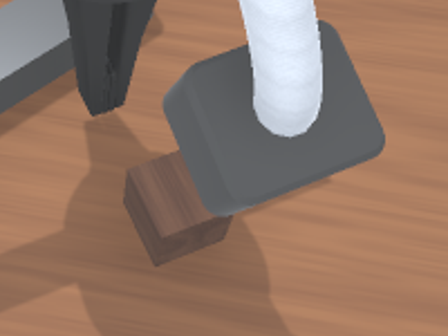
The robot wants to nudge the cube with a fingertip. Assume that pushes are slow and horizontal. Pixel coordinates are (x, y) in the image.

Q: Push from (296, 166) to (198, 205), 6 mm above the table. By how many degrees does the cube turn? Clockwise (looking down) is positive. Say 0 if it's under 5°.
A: 0
